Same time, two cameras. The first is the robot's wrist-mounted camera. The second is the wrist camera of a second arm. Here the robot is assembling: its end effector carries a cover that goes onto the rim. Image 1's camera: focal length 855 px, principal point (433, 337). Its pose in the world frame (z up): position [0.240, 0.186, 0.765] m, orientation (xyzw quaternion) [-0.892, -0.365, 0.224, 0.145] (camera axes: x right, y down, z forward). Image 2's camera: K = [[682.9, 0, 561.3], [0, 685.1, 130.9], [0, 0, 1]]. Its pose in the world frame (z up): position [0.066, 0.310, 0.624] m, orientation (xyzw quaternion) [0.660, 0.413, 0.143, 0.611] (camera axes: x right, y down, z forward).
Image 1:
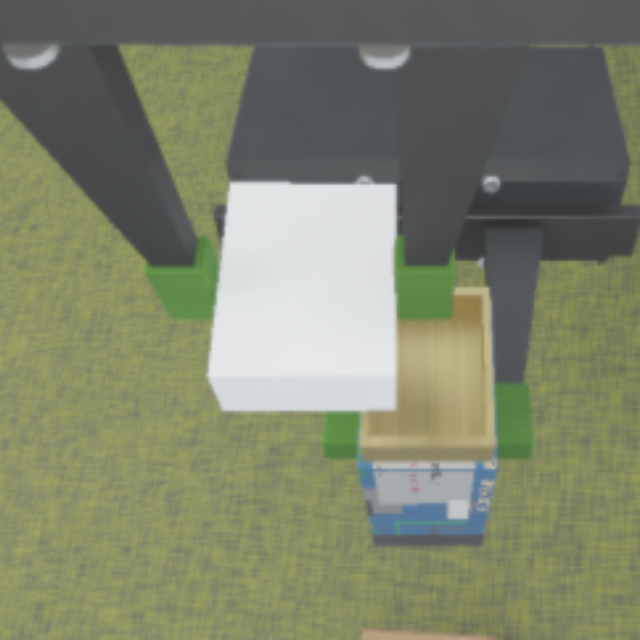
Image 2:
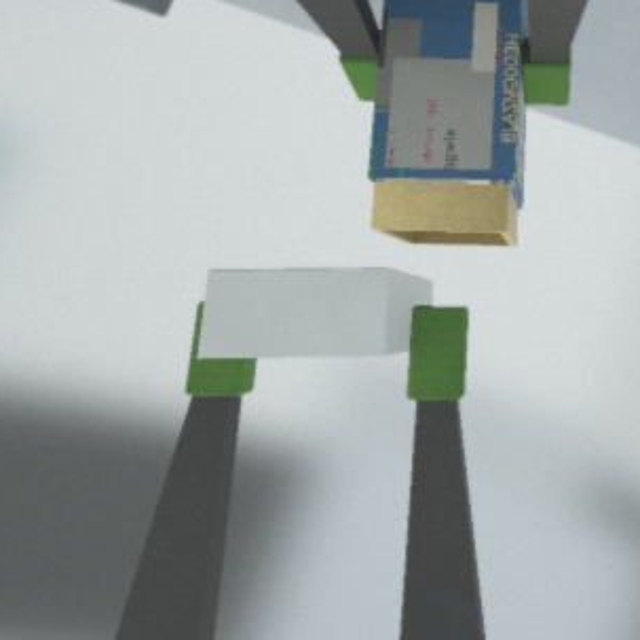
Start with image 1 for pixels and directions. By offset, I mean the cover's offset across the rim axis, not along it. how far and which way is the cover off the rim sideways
20.1 mm left

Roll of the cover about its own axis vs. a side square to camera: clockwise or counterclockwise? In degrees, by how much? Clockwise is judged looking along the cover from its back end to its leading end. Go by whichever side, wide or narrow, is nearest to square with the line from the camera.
Clockwise, 11 deg

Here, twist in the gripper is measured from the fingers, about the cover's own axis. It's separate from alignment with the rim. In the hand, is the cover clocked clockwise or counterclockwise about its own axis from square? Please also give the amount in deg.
Counterclockwise, 1 deg

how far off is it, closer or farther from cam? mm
farther, 9.2 mm

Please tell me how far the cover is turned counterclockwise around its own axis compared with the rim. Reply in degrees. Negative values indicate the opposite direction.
+1

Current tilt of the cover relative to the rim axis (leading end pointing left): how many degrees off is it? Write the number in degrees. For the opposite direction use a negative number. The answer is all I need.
+2

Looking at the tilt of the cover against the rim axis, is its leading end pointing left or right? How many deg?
Left, 2 deg

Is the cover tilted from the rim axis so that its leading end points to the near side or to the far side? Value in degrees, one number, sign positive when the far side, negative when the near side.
-1

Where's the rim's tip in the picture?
(427, 362)

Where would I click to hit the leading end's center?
(314, 314)

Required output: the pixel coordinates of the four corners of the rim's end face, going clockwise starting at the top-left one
(365, 286), (489, 286), (495, 446), (359, 446)

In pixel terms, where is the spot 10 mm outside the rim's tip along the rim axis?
(427, 339)

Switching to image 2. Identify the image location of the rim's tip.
(452, 238)

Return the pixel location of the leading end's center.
(336, 275)

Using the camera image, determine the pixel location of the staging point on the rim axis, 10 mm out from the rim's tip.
(449, 288)

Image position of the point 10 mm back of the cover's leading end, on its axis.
(333, 328)

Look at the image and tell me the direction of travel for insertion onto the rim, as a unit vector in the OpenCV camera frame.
[0.02, -0.97, 0.24]

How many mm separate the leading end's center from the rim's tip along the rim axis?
8.1 mm

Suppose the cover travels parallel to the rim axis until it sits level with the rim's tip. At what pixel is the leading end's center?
(341, 233)

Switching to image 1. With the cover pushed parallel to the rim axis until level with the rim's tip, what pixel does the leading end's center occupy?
(319, 334)
